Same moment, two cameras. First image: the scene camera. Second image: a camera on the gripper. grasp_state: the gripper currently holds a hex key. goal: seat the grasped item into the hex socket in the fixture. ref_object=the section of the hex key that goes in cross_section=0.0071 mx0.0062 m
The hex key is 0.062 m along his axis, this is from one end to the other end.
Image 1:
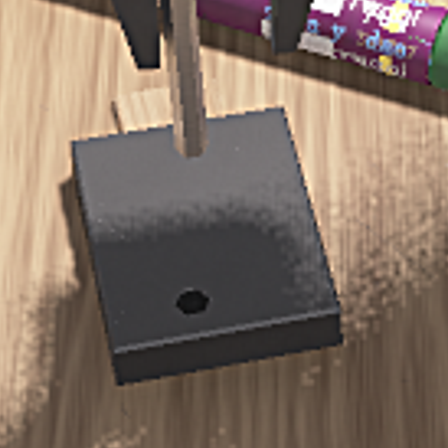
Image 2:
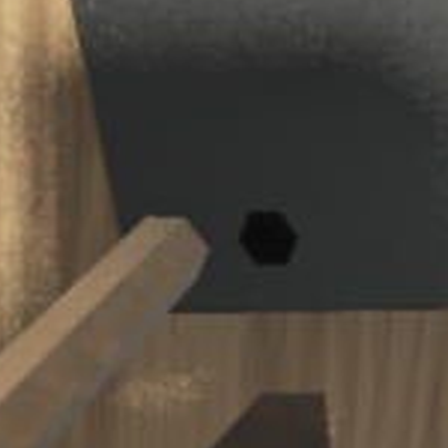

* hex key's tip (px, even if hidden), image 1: (192, 147)
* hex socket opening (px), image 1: (192, 301)
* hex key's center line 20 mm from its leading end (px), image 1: (186, 87)
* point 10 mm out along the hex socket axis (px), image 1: (190, 270)
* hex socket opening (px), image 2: (267, 238)
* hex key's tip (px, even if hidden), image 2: (173, 247)
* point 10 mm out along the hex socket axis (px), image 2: (243, 264)
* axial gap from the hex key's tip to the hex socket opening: 37.2 mm
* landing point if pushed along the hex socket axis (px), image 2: (280, 153)
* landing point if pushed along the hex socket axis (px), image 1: (197, 263)

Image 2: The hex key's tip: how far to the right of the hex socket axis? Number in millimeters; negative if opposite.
2.7

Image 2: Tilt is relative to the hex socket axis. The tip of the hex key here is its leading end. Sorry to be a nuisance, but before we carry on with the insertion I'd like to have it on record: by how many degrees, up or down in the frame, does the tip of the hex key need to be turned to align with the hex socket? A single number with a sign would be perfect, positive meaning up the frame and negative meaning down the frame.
-4°

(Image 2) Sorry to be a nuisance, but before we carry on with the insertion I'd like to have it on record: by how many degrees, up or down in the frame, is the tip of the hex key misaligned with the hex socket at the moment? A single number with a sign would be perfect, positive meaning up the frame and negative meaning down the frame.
+4°

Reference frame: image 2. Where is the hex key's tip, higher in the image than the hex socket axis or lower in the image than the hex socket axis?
higher

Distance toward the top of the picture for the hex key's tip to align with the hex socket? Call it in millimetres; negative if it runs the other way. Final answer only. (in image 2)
-10.4

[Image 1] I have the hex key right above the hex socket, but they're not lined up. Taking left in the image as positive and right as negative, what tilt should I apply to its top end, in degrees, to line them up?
-2°

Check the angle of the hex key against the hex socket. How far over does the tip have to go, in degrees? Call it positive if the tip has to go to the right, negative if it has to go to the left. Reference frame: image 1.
-2°

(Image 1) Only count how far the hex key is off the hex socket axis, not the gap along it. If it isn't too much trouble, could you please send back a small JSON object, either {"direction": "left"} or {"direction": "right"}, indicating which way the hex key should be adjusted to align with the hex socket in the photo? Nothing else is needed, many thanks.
{"direction": "left"}

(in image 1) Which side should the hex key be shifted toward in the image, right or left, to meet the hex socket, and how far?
Left, 1.6 mm
